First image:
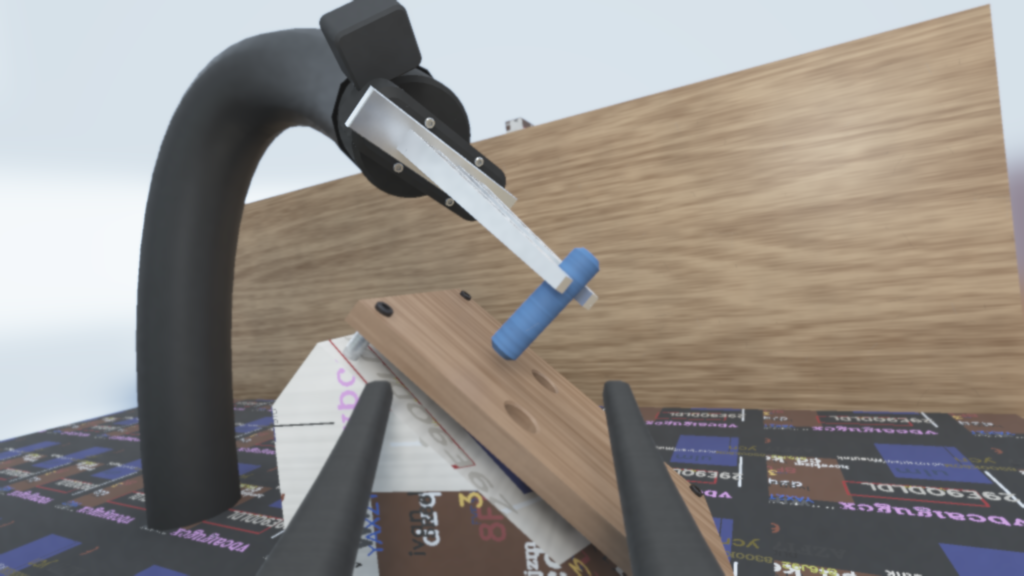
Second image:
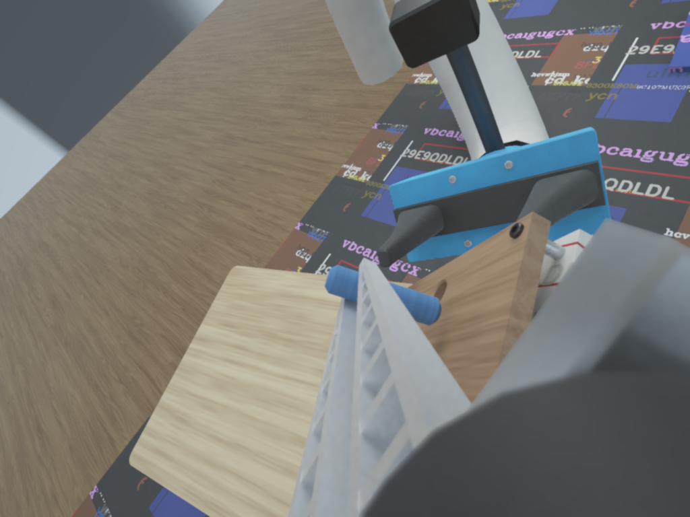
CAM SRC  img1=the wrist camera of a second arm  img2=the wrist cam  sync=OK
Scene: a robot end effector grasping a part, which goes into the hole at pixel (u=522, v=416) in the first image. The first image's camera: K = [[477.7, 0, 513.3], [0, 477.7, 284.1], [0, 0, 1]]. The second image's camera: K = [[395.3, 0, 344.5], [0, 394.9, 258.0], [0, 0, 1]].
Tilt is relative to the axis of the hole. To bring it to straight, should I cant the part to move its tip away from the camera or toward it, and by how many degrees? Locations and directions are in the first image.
Tip away from the camera, 7°

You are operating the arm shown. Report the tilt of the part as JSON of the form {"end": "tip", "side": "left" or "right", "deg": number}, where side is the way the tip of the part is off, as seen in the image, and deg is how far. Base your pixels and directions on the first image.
{"end": "tip", "side": "left", "deg": 4}

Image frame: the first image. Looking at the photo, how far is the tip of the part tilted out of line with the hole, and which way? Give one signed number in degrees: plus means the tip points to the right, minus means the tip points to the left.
-4°

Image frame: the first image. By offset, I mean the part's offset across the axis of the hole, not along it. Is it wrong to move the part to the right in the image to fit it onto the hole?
No

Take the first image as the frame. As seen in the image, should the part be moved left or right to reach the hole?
Right

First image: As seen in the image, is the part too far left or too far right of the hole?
Too far left

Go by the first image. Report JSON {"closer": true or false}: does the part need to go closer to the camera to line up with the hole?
{"closer": true}

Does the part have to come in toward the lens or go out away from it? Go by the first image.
in
